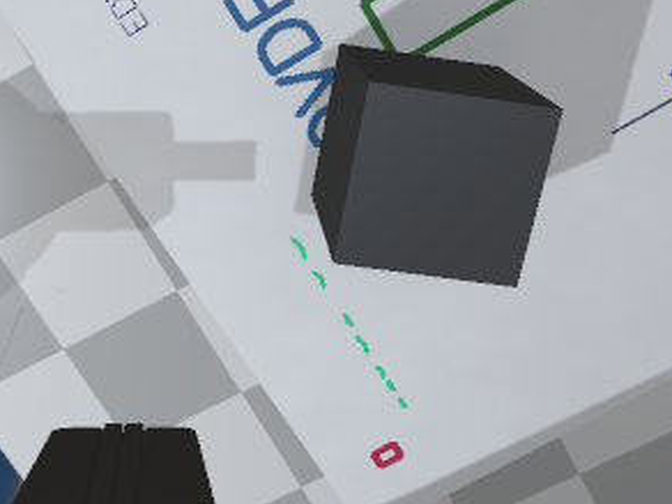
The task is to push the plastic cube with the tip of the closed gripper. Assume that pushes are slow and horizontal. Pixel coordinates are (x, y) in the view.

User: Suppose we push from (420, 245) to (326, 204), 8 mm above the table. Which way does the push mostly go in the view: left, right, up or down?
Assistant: left

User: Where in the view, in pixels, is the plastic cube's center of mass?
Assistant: (422, 157)

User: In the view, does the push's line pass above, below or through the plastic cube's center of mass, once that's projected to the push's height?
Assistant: Below it

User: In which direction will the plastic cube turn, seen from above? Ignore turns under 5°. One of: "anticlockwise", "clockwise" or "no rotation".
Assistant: clockwise
